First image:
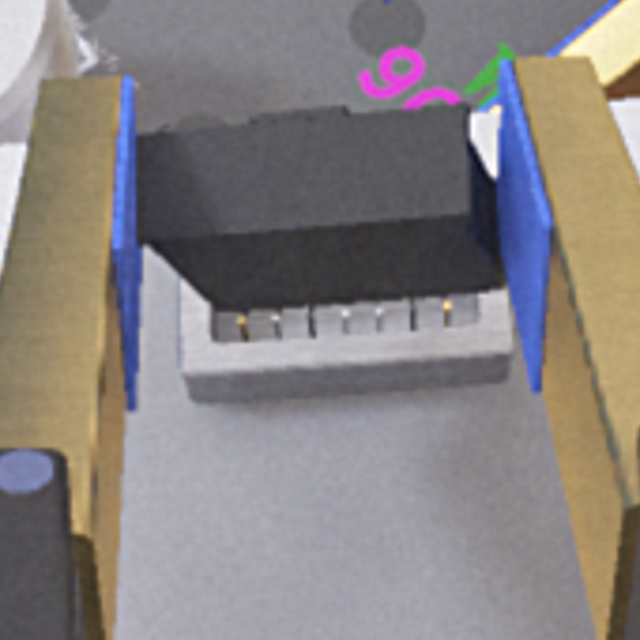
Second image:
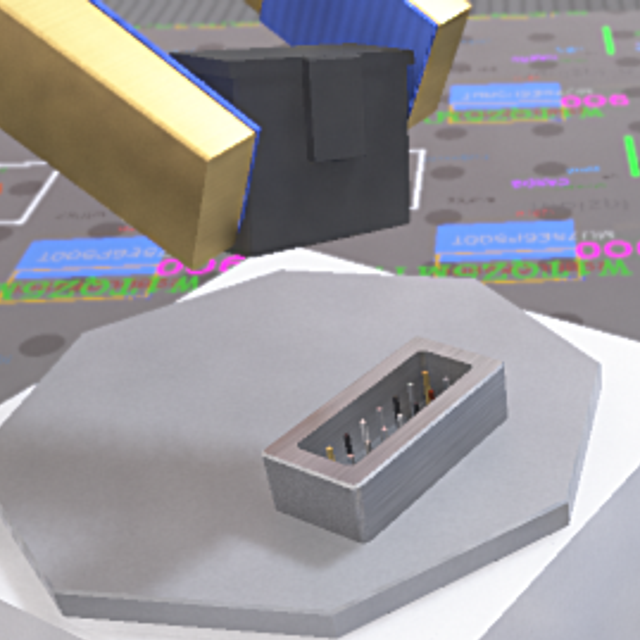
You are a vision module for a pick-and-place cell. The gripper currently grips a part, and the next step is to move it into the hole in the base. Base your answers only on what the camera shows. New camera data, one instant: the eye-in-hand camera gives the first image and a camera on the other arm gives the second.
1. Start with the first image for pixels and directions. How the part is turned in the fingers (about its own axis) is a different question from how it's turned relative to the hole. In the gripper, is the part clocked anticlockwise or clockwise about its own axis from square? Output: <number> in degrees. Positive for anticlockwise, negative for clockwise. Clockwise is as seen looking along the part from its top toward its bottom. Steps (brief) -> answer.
Across its bottom, its midline runs from x=215, y=268 to x=507, y=243
Square in the fingers, that would run from x=215, y=277 to x=506, y=233
So it's rolled about 4° clockwise
So: -4
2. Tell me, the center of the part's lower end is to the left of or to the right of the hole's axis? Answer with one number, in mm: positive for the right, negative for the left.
+2.1
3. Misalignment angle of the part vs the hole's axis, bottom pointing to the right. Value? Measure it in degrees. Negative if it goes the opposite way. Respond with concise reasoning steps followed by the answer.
Bottom at x=358, y=256
20 mm back along its center line: x=308, y=190
If it were straight, that would be at x=353, y=174
The difference has a component of 46.2 px to the left
At about 10.19 px/mm, that's 46.2 / 10.19 = 4.5 mm
Its top leans asin(4.5 / 20) = 13° that way, so its bottom points to the right
So: +13
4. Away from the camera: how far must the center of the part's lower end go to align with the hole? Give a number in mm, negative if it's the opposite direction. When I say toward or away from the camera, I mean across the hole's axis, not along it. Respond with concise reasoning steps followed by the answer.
The first image: bottom at x=358, y=256, hole at x=343, y=293
The second image: bottom at x=311, y=234, hole at x=388, y=404
Let g be the gap along the axis, d the offset away from the first image's camera, and s the offset to the right in the first image
s ≈ 2.1 mm
In the first image it looks 3.8 mm out along the axis: 0.39 g + 0.92 d - 0.01 s = 3.8
In the second image it looks 25.9 mm out along the axis: 0.84 g - 0.36 d - 0.4 s = 25.9
Solving: g = 28.4 mm, d = -7.9 mm
So: +7.9
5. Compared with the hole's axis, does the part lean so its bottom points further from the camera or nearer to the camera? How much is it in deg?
3° further
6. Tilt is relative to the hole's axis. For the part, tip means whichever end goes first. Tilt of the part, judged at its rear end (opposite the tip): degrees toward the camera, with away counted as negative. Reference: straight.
3°
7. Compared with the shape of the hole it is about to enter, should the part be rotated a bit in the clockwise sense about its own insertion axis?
No
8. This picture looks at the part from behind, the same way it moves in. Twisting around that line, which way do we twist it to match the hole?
Counterclockwise.
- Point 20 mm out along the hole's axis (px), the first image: x=337, y=224
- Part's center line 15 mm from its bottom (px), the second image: x=304, y=126
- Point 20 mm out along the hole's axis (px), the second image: x=371, y=291
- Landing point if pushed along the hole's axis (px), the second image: x=341, y=398
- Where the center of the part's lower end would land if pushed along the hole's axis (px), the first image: x=365, y=351
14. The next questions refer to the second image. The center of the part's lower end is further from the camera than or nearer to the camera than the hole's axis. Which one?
Further
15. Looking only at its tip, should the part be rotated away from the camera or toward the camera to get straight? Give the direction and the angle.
Away from the camera, 12°
